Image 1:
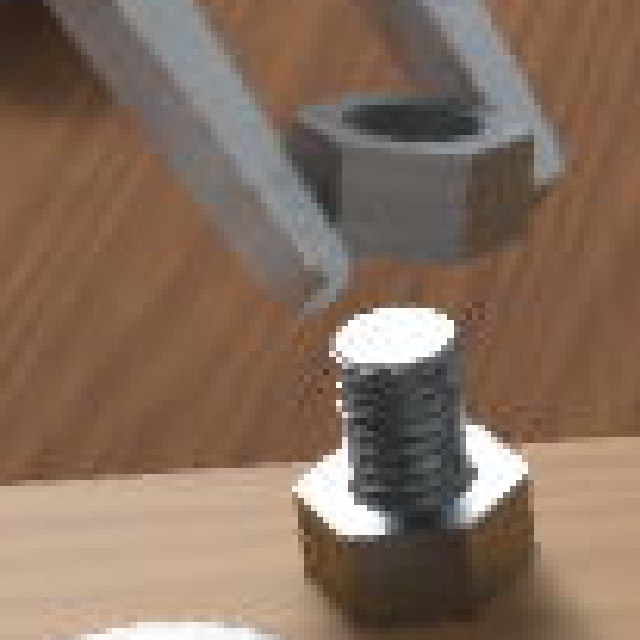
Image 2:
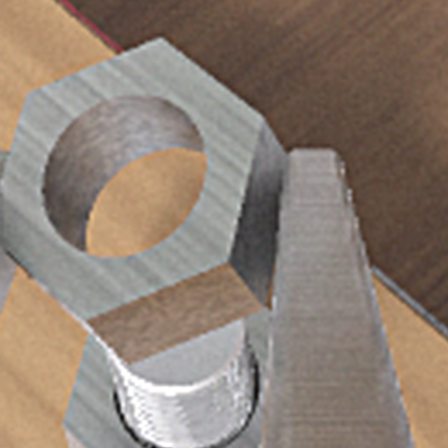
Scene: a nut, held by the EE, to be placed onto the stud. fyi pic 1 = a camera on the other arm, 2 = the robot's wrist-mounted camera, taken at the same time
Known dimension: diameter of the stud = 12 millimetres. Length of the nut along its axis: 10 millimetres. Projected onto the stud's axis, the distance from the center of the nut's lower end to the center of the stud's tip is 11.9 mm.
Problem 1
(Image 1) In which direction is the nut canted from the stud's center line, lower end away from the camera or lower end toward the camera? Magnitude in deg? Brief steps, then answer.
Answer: If it were straight, the nut would be seen about 64° from end-on
It's seen about 73° from end-on
Its upper end leans 73 - 64 = 9° away from the camera, so its lower end points toward the camera
Answer: Toward, 9°

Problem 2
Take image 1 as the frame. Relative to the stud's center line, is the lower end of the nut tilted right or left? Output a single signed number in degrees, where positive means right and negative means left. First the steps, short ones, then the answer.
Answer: Lower end at (404, 229)
10 mm back along its center line: (412, 124)
If it were straight, that would be at (392, 130)
The difference has a component of 20.4 px right
At about 11.2 px/mm, that's 20.4 / 11.2 = 1.8 mm
Its upper end leans asin(1.8 / 10) = 10° that way, so its lower end points left
Answer: -10

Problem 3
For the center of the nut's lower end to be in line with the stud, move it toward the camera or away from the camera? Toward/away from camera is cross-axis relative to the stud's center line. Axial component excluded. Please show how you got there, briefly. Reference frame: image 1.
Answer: Image 1: lower end at (404, 229), stud at (394, 335)
Image 2: lower end at (164, 225), stud at (175, 321)
Let g be the gap along the axis, d the offset away from image 1's camera, and s the offset to the right in image 1
s ≈ 2.0 mm
In image 1 it looks 9.4 mm out along the axis: 0.89 g + 0.46 d = 9.4
In image 2 it looks 7.1 mm out along the axis: 0.35 g - 0.62 d + 0.7 s = 7.1
Solving: g = 11.9 mm, d = -2.5 mm
Answer: Away
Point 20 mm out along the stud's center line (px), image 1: (371, 141)
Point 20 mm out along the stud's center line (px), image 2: (157, 225)
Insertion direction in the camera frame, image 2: [0.00, 0.60, 0.80]
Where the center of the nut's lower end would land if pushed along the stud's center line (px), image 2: (174, 282)
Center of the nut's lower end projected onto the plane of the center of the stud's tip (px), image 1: (417, 344)
